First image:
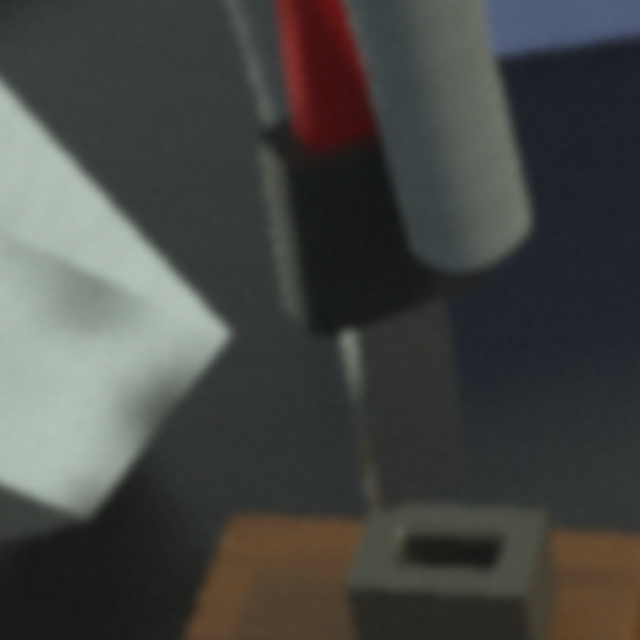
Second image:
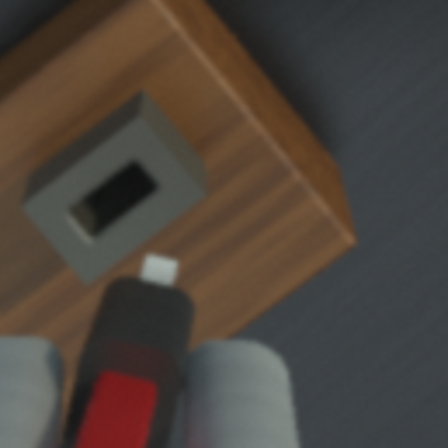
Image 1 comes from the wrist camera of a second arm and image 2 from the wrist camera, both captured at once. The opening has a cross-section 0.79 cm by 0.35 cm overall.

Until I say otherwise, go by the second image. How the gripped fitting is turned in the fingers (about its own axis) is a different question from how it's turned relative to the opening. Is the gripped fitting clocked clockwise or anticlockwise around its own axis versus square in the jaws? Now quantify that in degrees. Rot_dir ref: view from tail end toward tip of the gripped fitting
11 deg clockwise
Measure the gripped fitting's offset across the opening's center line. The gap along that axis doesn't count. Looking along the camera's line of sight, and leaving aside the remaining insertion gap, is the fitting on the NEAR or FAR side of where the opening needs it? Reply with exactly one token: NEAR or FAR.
FAR
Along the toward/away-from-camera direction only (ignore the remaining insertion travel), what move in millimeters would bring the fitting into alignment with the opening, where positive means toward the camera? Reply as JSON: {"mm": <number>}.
{"mm": 3.8}
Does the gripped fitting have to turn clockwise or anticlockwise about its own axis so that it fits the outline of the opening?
clockwise
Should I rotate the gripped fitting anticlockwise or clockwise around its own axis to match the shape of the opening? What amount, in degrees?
39 deg clockwise
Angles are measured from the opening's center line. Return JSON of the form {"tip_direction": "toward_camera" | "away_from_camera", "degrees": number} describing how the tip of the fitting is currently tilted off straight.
{"tip_direction": "away_from_camera", "degrees": 4}
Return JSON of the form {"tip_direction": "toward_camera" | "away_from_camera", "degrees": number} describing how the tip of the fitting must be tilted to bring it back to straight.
{"tip_direction": "toward_camera", "degrees": 4}
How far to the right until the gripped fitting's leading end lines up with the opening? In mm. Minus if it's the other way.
-4.4
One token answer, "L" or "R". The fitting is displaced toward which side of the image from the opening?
R
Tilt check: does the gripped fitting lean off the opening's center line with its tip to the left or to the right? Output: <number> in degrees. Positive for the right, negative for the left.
+4
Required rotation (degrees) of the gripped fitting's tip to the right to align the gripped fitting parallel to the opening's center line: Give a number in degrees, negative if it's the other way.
-4
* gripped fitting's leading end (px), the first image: (417, 488)
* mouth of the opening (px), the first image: (447, 548)
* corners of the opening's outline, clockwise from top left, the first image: (401, 529), (502, 534), (493, 566), (391, 561)
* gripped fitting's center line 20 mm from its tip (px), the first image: (384, 249)
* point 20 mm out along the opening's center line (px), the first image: (412, 341)
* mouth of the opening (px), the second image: (112, 201)
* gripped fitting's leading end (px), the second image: (154, 296)
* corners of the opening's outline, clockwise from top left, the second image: (66, 212), (134, 160), (159, 190), (91, 241)
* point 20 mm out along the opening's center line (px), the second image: (100, 288)
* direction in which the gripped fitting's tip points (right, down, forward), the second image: [0.10, -0.08, 0.99]
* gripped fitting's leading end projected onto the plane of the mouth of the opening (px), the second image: (157, 246)
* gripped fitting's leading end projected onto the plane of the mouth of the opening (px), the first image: (437, 601)
